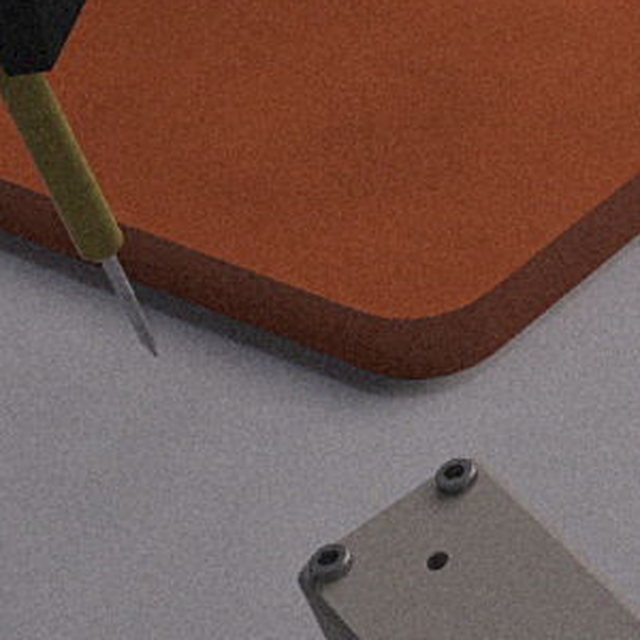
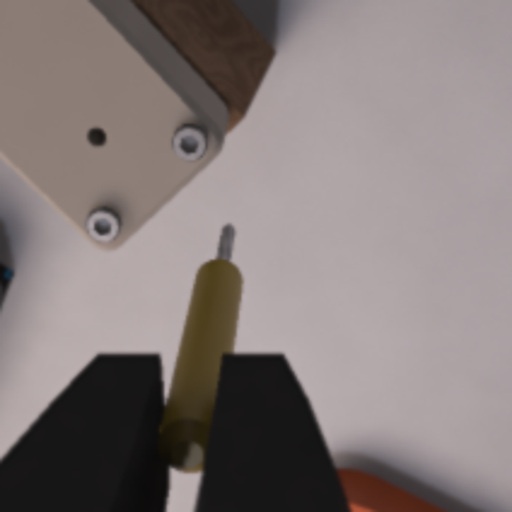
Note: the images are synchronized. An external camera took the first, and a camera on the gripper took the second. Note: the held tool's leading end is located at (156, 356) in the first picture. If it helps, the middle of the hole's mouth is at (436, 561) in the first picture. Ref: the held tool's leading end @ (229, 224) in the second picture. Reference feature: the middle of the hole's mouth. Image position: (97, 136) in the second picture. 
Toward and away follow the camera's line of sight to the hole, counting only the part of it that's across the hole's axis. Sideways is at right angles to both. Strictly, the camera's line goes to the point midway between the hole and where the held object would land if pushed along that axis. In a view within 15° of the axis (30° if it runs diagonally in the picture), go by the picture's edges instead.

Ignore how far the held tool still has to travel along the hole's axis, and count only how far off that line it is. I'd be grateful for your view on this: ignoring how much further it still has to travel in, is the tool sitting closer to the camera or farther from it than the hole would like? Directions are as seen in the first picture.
farther
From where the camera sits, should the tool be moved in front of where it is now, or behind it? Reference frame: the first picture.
in front
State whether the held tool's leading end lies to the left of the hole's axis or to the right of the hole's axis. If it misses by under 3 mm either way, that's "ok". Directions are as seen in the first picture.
left
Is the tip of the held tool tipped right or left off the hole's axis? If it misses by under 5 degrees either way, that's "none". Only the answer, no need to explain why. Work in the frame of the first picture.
none
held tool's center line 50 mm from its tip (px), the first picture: (22, 86)
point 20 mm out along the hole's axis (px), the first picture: (394, 469)
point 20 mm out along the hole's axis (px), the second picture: (78, 170)
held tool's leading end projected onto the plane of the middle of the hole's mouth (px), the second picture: (244, 134)
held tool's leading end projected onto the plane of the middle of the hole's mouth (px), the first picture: (269, 578)
